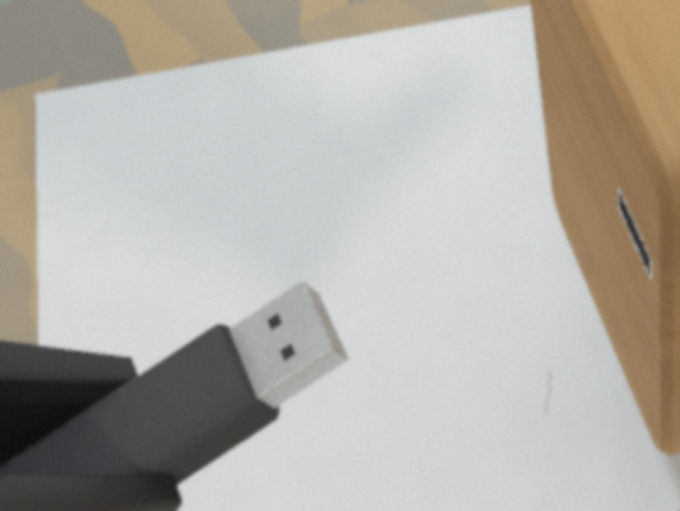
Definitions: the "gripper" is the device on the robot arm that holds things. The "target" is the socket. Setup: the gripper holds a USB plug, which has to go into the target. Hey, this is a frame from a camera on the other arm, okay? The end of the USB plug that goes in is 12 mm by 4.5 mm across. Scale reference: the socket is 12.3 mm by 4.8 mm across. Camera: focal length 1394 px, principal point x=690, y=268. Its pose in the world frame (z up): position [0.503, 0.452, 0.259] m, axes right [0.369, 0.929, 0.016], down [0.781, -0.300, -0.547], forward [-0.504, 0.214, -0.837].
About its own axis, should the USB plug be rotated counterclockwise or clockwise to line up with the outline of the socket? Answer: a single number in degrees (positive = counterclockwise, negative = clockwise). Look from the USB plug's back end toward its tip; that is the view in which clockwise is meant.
0

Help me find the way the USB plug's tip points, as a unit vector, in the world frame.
[-0.11, 0.94, 0.33]

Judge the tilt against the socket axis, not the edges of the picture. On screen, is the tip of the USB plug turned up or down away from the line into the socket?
up

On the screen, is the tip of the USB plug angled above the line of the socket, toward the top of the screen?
Yes

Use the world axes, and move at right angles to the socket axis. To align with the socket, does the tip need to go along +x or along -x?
+x

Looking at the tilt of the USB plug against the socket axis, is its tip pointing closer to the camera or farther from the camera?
Closer

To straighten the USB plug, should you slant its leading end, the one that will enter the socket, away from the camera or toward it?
away

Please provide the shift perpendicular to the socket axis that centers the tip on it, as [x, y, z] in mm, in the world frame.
[1.4, 0.0, -0.3]
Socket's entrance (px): x=634, y=232
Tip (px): x=326, y=319
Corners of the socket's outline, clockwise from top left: x=618, y=189, x=650, y=257, x=650, y=277, x=619, y=209
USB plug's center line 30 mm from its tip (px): x=138, y=443
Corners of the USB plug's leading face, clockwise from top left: x=302, y=279, x=319, y=292, x=350, y=360, x=332, y=348
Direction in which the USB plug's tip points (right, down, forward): [0.84, -0.55, -0.02]
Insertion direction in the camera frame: [0.93, -0.30, 0.21]

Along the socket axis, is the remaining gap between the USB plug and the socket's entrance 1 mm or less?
No
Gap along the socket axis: 43 mm
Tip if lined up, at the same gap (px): x=328, y=329
